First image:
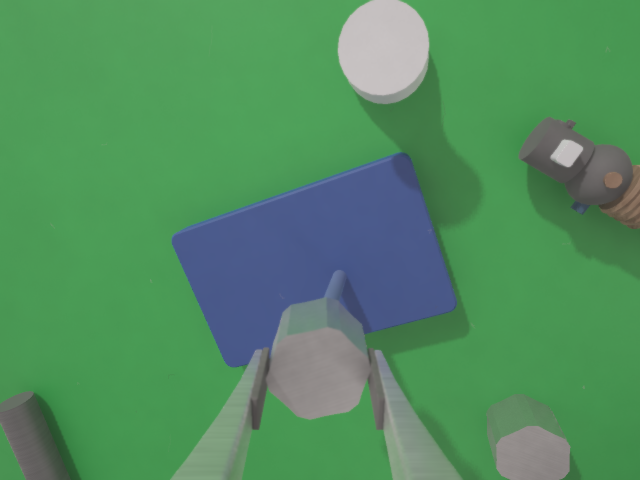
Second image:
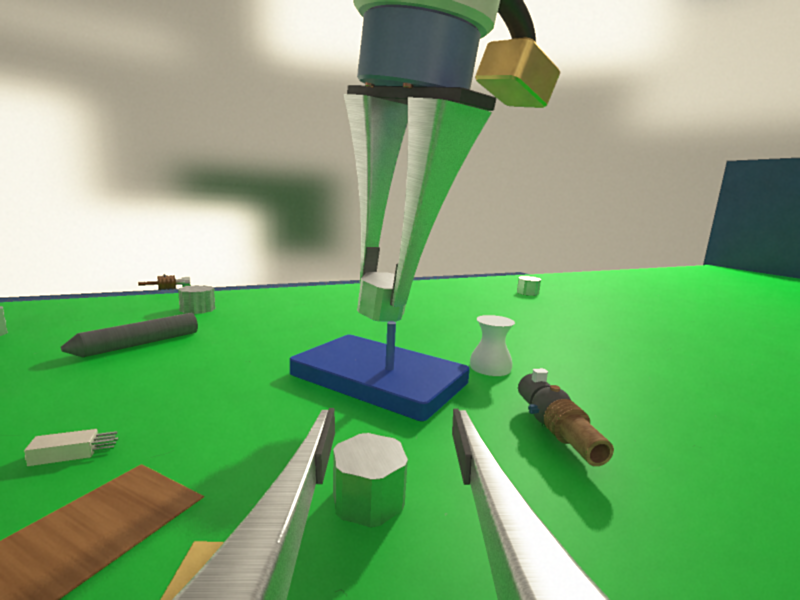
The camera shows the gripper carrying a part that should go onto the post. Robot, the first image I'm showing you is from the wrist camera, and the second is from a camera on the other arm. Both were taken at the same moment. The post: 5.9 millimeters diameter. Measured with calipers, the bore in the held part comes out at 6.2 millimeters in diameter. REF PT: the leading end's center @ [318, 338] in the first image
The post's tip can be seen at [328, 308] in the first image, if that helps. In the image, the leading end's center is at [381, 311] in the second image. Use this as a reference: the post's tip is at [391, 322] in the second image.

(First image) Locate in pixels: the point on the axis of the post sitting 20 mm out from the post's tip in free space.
[318, 335]

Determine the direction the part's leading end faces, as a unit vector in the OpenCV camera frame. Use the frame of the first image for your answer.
[-0.01, -0.26, 0.97]

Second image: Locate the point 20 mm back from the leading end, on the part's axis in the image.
[385, 282]

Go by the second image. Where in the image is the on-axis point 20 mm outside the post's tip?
[393, 293]

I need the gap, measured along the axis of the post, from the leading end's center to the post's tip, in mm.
8 mm

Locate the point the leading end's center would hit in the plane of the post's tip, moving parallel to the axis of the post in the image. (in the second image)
[380, 323]

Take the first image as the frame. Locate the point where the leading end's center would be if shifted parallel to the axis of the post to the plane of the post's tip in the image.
[322, 327]

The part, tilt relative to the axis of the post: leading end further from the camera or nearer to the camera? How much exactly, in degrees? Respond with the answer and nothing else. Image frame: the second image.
Further, 8°

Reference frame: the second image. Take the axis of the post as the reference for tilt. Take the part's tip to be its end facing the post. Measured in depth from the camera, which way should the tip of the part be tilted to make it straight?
Toward the camera

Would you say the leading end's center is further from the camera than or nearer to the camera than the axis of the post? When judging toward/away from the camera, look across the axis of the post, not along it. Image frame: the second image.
Nearer

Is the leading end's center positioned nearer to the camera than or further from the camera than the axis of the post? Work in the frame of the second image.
Nearer

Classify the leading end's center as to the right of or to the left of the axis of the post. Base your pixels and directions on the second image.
Left

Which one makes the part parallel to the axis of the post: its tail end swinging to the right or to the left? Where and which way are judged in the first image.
Left

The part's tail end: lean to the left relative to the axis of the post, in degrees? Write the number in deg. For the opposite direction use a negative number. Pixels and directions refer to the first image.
-9
